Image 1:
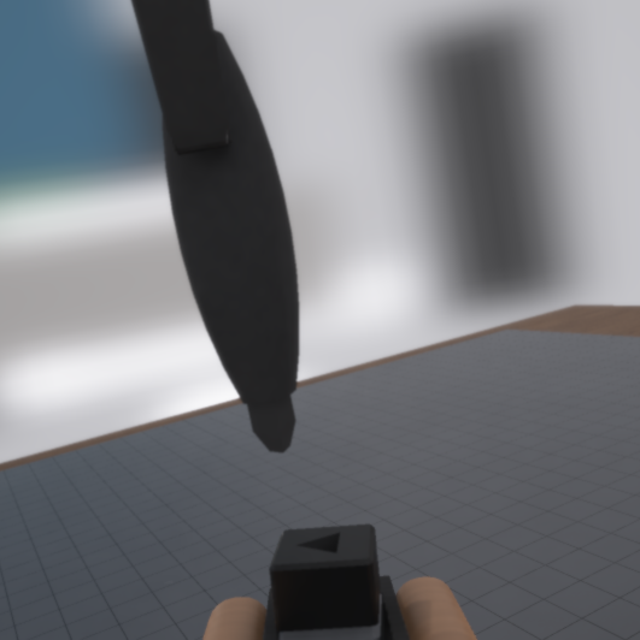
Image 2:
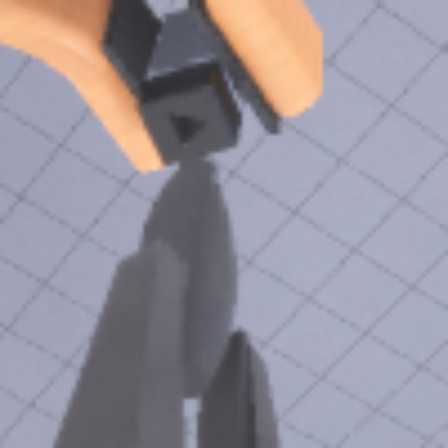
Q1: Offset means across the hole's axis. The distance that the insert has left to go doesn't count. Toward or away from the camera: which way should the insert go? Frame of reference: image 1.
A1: Away from the camera
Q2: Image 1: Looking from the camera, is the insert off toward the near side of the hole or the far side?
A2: Near side
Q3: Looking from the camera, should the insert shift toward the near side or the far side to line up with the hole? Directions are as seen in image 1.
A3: Far side
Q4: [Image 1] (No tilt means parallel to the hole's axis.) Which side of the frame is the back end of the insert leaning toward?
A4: Left
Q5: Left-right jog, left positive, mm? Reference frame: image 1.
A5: -3 mm
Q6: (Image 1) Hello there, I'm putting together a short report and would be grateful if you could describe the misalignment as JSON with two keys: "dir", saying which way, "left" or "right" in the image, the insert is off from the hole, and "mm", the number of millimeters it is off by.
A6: {"dir": "left", "mm": 3}
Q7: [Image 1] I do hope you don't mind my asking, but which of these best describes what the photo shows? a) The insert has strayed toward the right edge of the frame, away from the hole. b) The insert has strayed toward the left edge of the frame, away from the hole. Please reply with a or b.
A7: b
